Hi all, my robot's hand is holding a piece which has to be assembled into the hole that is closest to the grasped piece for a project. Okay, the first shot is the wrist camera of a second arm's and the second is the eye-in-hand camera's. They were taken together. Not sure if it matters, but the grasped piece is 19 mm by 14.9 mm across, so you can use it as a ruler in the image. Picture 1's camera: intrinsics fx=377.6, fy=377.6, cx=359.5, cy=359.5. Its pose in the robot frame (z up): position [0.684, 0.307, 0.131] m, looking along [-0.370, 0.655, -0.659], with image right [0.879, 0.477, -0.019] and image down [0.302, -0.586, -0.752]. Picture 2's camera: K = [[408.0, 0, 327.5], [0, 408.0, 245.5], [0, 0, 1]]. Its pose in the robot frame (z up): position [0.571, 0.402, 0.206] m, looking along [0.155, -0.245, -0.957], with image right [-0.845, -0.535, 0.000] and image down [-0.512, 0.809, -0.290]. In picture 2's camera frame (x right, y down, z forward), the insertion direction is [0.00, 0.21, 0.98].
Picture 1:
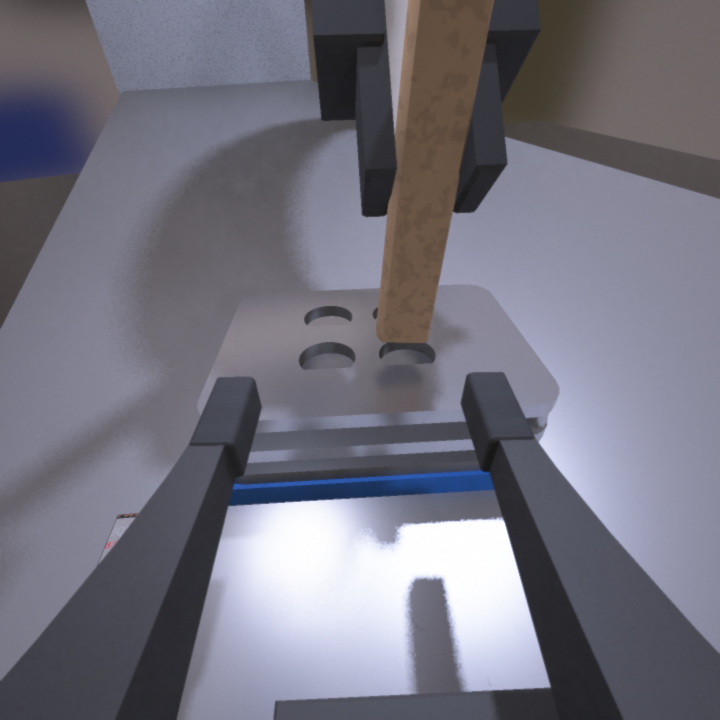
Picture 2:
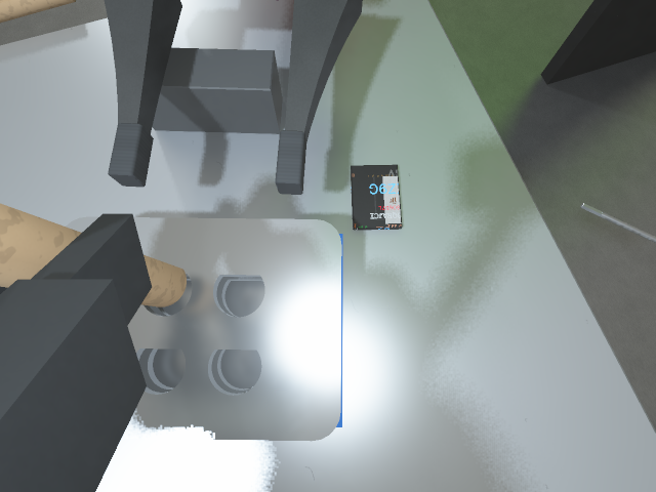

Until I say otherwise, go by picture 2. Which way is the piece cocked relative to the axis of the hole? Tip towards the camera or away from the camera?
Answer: towards
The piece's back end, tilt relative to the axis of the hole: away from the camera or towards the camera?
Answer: away
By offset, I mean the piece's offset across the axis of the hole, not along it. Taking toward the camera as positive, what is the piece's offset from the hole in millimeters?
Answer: 2.2 mm
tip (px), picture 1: (401, 335)
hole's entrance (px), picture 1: (407, 353)
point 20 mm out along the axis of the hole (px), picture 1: (410, 307)
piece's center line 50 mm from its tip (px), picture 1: (423, 188)
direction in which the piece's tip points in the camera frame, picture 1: [-0.06, 0.81, 0.59]
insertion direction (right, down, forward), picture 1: [0.02, 0.80, 0.60]
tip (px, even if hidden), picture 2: (164, 283)
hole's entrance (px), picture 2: (166, 290)
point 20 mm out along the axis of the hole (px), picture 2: (145, 284)
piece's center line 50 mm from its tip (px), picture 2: (78, 261)
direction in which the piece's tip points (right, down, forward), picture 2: [0.08, 0.21, 0.97]
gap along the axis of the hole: 9.6 mm
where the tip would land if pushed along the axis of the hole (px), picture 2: (173, 285)
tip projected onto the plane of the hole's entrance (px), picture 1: (400, 356)
